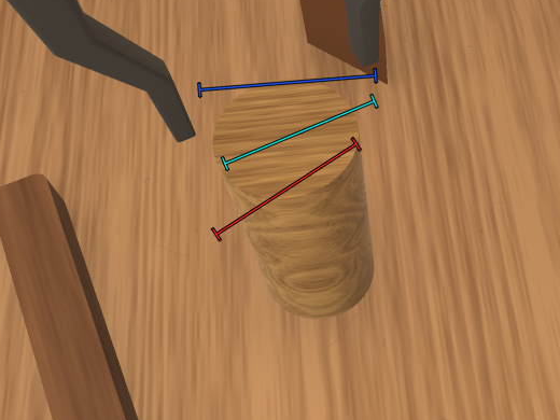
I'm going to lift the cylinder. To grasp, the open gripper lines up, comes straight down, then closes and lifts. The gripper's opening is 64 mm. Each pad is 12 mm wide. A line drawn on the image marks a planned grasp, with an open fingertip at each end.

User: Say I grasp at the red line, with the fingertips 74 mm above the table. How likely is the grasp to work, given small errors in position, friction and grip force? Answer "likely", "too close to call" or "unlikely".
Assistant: likely
